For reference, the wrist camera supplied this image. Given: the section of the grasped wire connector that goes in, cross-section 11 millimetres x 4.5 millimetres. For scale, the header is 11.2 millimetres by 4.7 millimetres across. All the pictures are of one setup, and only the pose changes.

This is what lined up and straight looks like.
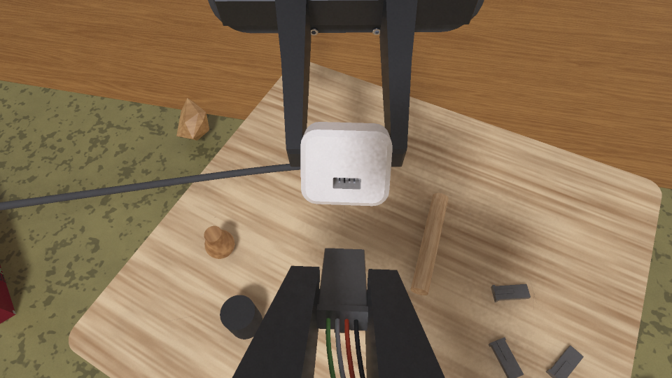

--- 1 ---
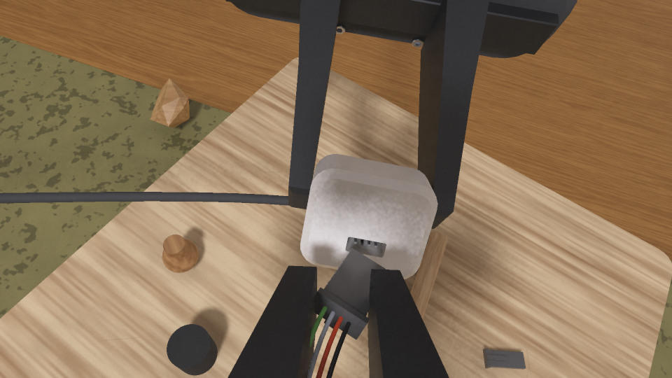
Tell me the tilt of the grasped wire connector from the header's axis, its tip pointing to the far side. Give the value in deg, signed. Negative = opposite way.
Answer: +7.9
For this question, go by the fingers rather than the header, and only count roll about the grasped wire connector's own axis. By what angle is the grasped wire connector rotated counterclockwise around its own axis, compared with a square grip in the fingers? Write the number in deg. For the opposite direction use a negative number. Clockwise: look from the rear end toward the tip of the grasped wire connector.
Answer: -25.8
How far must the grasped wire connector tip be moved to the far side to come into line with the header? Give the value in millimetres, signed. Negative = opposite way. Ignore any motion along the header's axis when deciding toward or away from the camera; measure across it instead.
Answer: -2.0
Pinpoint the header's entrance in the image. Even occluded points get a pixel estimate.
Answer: (365, 247)

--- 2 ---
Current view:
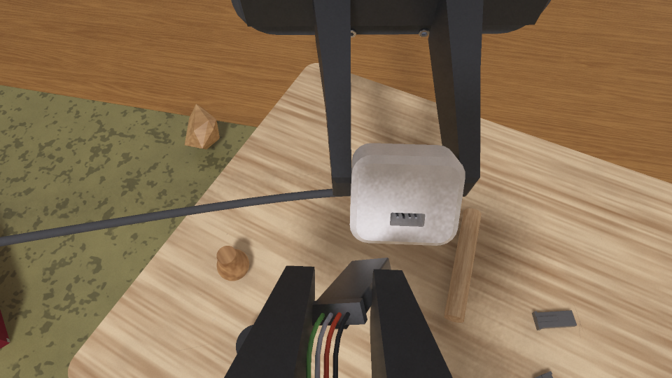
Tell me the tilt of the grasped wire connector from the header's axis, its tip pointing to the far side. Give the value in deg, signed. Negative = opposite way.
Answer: +12.1
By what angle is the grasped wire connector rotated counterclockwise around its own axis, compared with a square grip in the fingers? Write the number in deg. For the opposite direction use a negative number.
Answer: +15.5
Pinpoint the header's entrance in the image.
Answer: (407, 219)

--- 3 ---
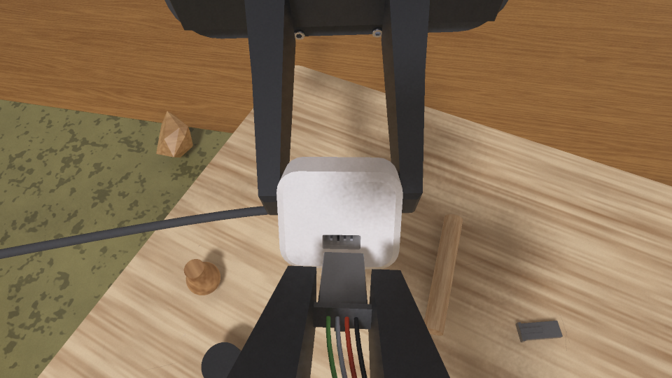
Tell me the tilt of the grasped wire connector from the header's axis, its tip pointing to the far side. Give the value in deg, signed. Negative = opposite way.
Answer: +3.9
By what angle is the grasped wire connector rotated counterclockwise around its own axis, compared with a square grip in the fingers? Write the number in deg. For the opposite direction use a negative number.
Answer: 0.0
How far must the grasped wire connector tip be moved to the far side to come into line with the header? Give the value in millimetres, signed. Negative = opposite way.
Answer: -1.3
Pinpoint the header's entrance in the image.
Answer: (341, 242)

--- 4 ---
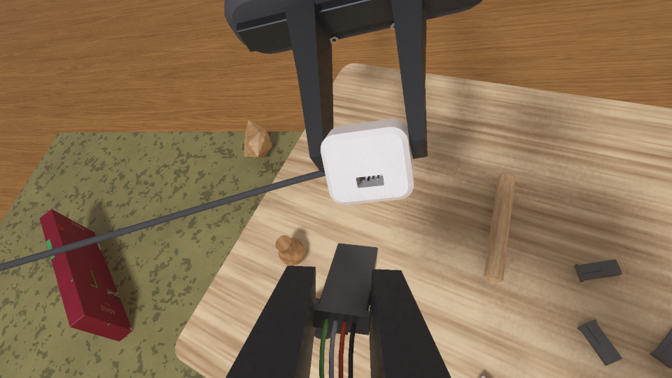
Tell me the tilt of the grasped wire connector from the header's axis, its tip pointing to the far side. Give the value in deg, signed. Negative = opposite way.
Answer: -3.0
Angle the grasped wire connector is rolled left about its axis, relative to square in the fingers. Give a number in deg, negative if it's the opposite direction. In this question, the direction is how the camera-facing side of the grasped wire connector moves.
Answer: +0.5
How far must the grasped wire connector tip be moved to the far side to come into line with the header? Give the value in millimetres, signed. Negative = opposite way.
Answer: +4.5
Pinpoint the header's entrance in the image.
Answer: (370, 181)

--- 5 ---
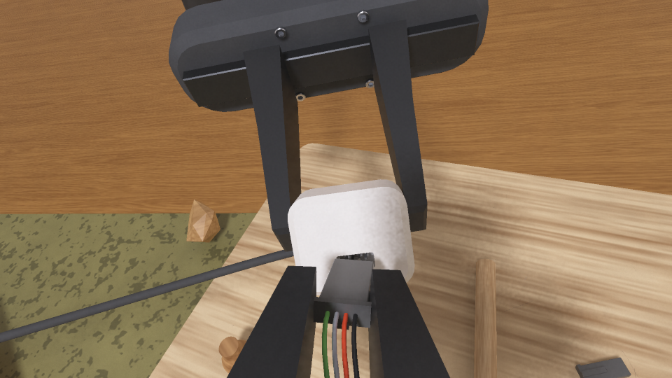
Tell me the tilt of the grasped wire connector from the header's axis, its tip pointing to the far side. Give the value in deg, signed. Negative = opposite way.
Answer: -0.8
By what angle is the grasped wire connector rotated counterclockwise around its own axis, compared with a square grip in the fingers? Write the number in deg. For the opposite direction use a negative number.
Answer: -0.1
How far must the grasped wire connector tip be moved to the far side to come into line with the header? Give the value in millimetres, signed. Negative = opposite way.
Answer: +1.5
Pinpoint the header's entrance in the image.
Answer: (355, 261)

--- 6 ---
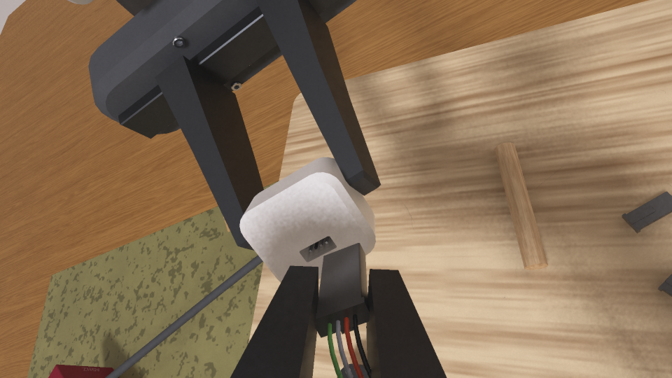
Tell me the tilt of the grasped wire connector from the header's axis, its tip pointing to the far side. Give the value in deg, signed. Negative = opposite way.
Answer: +1.6
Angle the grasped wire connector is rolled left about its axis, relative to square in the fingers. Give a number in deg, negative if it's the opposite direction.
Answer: +25.8
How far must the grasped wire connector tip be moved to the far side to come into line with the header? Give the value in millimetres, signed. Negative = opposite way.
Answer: +6.4
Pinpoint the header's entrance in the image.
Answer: (317, 249)

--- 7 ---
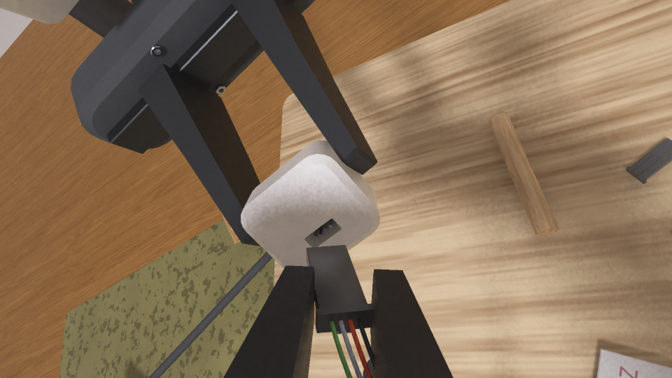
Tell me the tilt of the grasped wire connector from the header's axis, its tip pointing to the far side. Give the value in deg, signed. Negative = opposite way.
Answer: -0.8
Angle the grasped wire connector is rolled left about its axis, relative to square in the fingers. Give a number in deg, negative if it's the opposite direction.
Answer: -0.2
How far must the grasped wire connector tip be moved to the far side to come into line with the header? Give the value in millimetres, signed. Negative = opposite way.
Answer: +0.8
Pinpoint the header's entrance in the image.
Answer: (322, 233)
